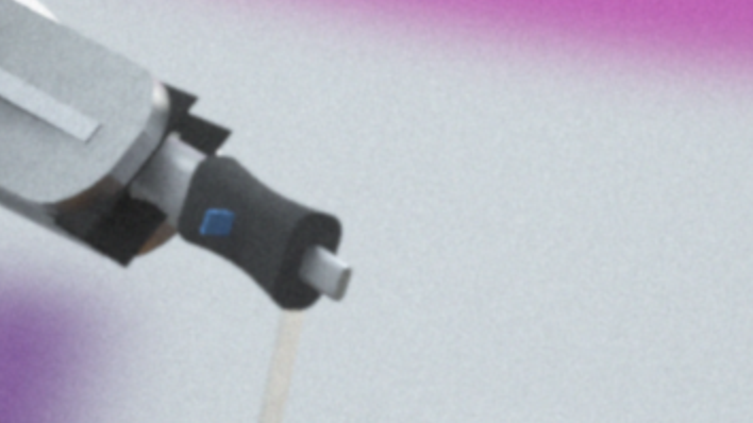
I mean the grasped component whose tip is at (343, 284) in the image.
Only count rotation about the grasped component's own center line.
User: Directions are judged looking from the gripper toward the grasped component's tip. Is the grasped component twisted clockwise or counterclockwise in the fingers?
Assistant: clockwise
